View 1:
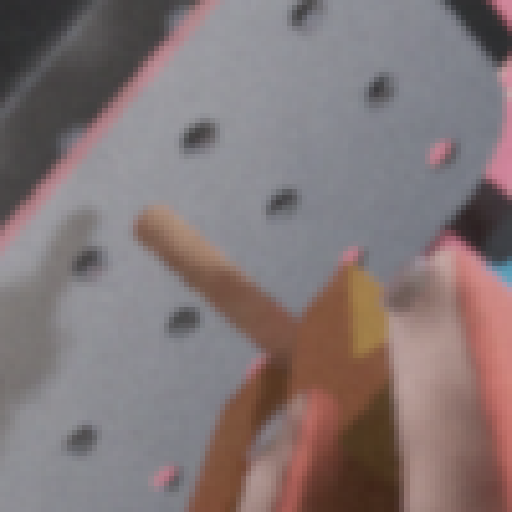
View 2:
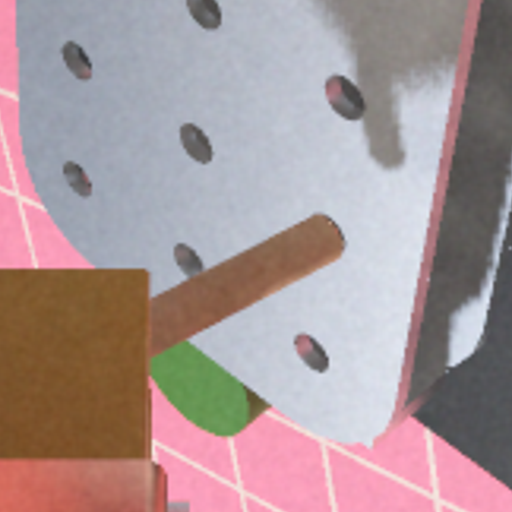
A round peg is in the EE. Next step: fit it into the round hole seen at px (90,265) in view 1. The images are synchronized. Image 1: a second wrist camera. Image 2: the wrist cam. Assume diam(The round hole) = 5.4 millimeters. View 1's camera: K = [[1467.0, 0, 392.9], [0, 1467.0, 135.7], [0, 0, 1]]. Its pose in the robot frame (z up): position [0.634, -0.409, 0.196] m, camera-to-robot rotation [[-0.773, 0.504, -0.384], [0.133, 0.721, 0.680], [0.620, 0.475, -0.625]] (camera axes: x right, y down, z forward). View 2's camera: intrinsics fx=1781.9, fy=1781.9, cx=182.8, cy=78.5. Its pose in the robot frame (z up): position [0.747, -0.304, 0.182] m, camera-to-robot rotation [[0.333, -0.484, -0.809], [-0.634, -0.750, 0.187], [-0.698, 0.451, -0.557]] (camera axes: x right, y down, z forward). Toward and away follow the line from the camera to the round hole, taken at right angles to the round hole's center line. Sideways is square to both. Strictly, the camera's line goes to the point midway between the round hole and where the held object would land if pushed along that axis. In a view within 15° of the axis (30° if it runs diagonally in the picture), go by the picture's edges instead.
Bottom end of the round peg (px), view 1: (148, 220)
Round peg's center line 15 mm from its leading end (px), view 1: (234, 296)
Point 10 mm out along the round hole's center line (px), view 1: (132, 311)
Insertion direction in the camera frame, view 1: [-0.62, -0.47, 0.62]
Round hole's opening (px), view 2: (344, 97)
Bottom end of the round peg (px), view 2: (329, 235)
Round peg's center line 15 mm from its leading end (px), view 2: (209, 297)
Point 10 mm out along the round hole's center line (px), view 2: (280, 143)
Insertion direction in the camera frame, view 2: [0.70, -0.45, 0.56]
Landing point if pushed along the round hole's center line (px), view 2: (382, 195)
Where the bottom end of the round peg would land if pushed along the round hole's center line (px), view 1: (111, 183)
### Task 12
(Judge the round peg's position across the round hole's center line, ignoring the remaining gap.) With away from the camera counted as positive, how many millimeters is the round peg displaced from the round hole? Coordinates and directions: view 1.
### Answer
-7.8 mm
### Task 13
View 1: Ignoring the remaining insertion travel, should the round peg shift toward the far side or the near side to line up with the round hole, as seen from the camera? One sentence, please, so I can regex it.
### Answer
It should shift toward the far side.
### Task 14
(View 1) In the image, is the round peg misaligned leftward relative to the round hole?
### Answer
No
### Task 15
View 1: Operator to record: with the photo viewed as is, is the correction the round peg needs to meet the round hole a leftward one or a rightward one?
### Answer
Leftward
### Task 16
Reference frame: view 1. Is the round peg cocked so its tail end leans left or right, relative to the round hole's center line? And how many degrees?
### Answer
3° right
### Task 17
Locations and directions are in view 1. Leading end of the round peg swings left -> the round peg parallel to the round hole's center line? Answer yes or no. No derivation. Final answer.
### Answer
No
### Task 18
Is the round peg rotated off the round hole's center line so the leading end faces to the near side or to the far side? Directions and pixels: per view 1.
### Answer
Near side
